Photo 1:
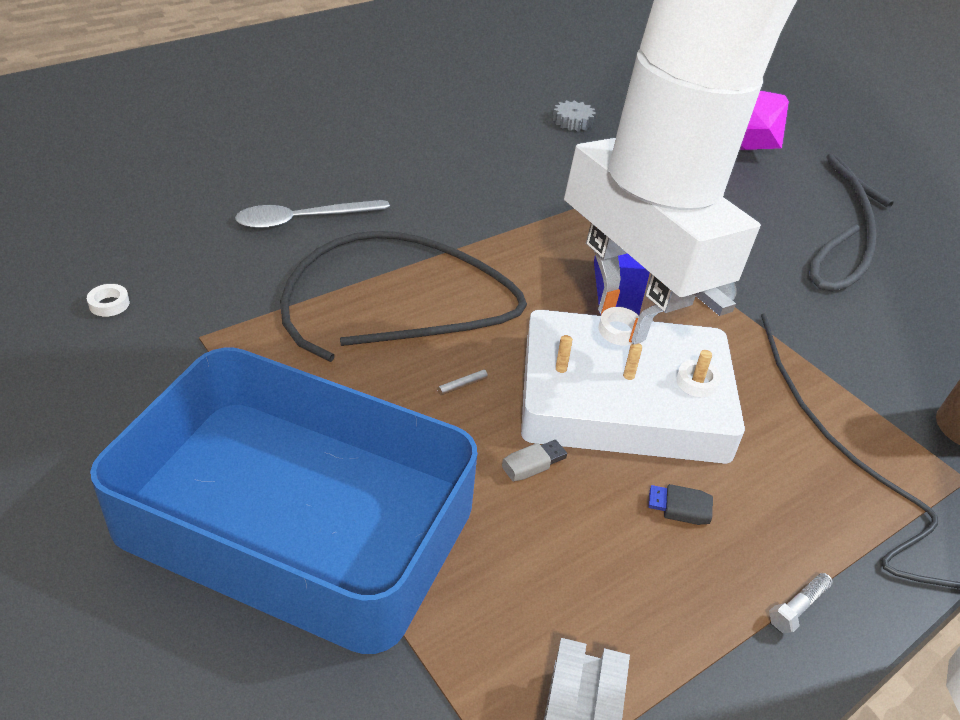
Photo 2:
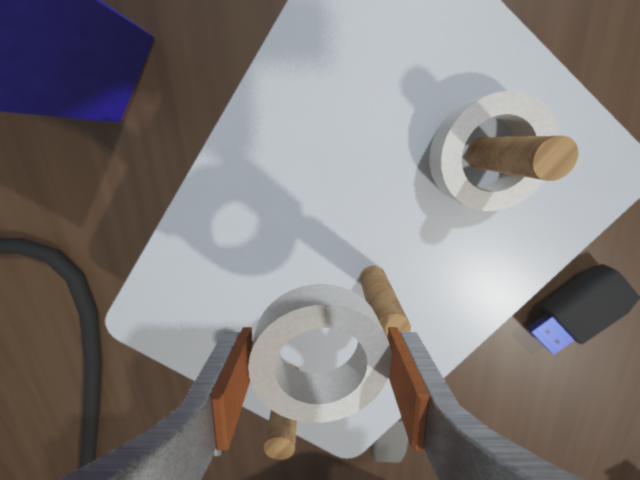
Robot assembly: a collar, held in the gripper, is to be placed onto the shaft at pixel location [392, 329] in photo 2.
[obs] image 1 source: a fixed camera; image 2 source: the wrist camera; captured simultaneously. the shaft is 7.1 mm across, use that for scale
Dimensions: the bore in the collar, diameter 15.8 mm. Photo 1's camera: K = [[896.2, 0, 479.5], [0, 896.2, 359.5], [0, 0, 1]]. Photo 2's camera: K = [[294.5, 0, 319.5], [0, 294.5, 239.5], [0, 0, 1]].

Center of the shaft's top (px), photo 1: (636,346)
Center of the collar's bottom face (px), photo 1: (618,330)
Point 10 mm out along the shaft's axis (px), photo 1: (639,333)
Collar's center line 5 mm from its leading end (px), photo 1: (620,324)
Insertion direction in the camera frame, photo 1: [-0.07, 0.74, 0.67]
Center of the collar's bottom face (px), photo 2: (318,340)
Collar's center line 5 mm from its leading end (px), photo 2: (320,357)
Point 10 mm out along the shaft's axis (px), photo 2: (407,366)
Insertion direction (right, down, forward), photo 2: [0.00, -0.32, 0.95]
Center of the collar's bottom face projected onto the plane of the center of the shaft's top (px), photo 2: (318,336)
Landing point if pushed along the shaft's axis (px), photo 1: (618,332)
